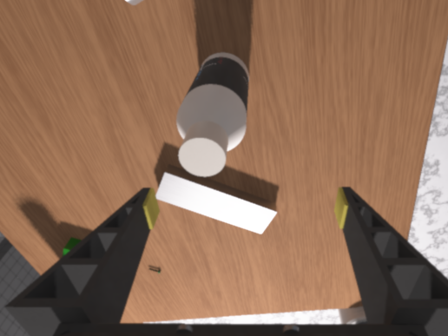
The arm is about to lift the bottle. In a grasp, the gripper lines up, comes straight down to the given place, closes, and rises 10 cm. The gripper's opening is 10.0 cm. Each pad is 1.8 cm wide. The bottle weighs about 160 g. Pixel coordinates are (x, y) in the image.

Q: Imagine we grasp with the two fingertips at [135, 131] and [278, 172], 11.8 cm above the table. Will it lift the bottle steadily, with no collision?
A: Yes
